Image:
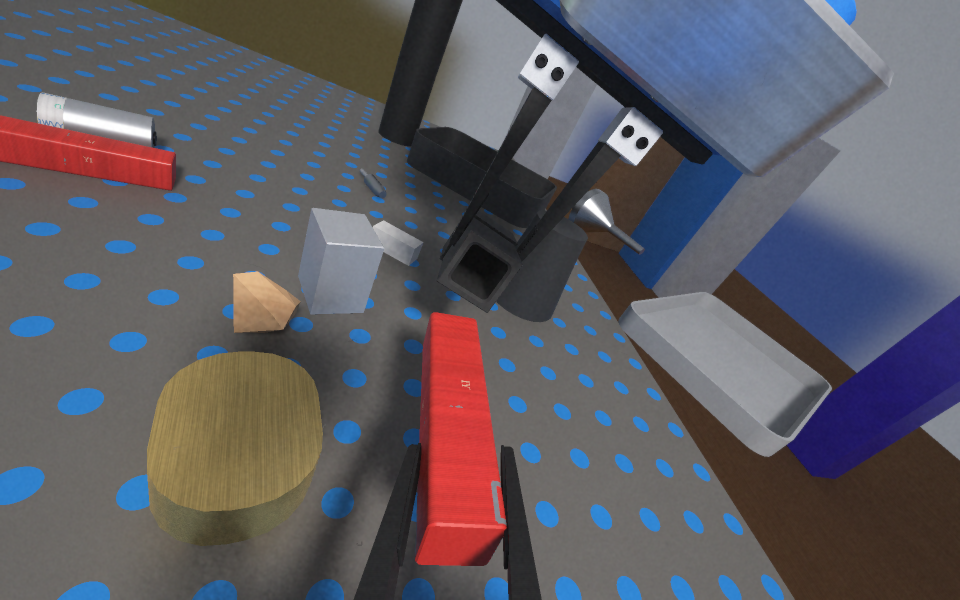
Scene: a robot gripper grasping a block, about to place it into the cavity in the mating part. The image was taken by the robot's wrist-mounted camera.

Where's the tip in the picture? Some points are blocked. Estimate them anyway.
(449, 333)
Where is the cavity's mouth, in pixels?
(479, 273)
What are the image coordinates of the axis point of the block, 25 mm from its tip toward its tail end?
(451, 377)
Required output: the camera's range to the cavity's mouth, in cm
17.6 cm
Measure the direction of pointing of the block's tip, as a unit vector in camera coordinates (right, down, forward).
[-0.09, -0.55, 0.83]
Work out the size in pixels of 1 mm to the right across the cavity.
2.3
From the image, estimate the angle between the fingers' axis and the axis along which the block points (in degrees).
9.5
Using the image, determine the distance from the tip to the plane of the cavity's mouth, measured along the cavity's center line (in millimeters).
22.4
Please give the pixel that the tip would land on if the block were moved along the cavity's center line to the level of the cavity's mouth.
(452, 312)
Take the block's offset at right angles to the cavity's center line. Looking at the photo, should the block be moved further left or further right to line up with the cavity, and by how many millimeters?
Further right, 11.2 mm
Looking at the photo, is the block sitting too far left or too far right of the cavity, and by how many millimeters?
Too far left, 11.2 mm
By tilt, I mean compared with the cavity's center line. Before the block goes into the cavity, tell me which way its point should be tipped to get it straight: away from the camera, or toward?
Away
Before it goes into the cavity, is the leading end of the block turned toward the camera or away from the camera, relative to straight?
toward
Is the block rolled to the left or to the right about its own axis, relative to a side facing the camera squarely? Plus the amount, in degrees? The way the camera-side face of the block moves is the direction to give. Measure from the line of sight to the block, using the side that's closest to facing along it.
15.1 degrees right
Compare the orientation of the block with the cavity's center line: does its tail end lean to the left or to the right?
right
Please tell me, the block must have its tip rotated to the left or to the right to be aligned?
To the right.
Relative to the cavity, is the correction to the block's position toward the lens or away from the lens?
Toward the lens
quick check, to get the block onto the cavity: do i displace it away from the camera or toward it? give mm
toward the camera, 19.1 mm
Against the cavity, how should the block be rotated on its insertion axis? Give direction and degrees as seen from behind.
Clockwise 19.7°
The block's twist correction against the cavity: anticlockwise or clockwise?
The twist correction is clockwise.
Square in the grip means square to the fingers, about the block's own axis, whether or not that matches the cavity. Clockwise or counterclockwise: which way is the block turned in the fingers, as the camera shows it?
clockwise
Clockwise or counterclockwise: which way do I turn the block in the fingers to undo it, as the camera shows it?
counterclockwise
